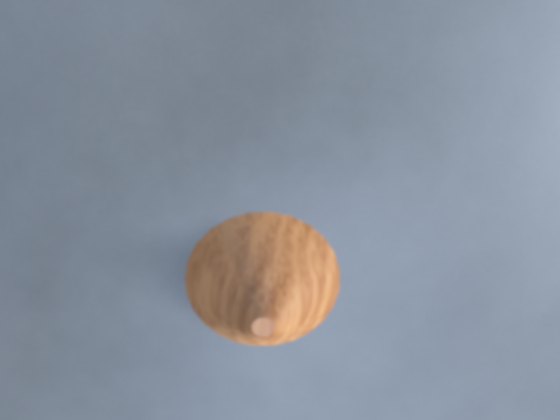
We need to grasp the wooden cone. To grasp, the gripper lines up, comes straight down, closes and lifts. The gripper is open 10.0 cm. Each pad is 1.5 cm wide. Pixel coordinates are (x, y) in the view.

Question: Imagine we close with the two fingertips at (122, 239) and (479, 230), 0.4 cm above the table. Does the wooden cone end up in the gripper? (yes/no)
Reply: no
